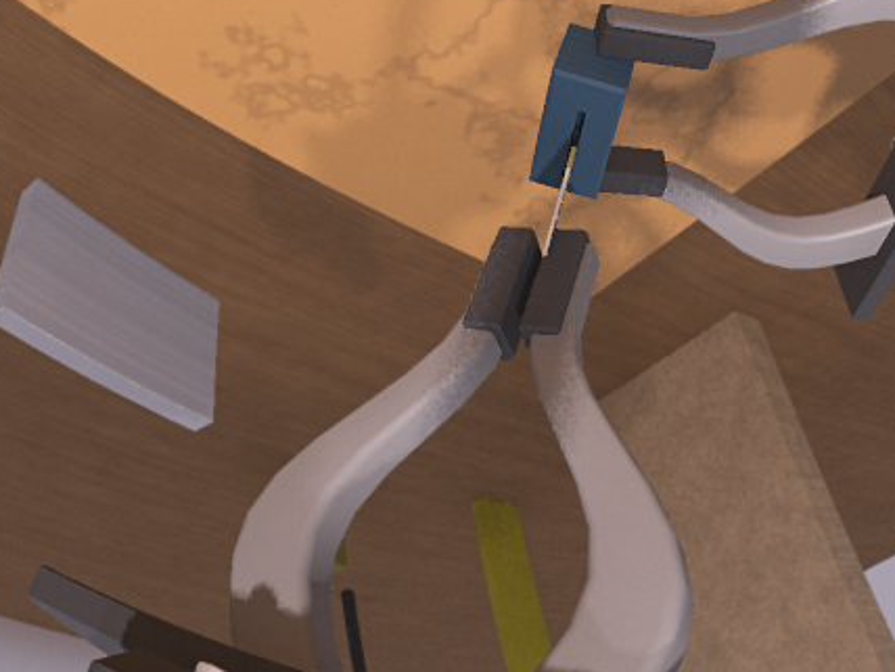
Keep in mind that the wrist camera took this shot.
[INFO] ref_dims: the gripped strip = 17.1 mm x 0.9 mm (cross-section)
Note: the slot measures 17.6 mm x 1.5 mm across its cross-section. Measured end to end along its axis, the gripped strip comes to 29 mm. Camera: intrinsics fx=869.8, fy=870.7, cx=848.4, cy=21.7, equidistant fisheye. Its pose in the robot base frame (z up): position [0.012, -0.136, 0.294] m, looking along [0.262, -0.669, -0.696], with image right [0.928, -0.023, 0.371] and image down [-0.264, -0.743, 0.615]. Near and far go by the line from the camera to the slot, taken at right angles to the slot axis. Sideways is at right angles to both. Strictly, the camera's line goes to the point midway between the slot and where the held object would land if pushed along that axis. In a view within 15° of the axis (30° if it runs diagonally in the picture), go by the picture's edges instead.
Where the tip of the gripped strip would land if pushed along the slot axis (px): [572, 158]
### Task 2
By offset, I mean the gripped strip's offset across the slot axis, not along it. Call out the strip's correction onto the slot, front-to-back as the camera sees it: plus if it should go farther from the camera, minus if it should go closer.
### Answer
-3.0 mm
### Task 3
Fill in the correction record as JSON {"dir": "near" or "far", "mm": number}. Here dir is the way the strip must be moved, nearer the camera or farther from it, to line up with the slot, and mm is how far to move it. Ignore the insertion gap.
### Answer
{"dir": "near", "mm": 3.0}
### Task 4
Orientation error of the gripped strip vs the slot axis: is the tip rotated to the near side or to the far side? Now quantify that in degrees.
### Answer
0°
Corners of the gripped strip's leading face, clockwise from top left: [576, 132], [581, 133], [564, 195], [560, 194]
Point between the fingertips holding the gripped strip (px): [548, 245]
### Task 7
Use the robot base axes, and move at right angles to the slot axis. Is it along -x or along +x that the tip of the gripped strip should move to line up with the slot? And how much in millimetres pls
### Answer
1.0 mm +x
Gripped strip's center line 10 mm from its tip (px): [560, 200]
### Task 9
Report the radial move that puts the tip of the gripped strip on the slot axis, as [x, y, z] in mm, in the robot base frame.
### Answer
[1.0, 2.8, -0.2]
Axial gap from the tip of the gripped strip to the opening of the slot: 2.1 mm
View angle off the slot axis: 43°
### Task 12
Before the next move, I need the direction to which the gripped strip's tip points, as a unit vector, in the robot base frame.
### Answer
[0.31, -0.17, -0.94]
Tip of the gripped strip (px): [570, 165]
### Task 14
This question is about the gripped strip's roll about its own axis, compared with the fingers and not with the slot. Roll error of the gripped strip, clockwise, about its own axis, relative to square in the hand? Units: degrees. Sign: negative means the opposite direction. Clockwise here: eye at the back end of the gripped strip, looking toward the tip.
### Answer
23
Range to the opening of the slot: 17.0 cm
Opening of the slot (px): [573, 146]
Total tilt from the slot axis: 0°
